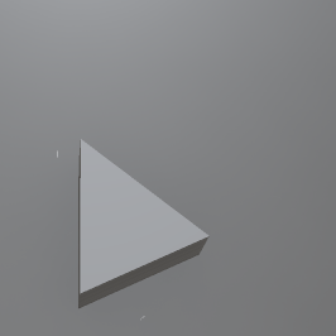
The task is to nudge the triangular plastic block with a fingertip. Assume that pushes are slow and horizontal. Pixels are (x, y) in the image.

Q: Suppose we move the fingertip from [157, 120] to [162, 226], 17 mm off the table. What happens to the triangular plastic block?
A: It slides, and turns clockwise by about 20° (seen from above).
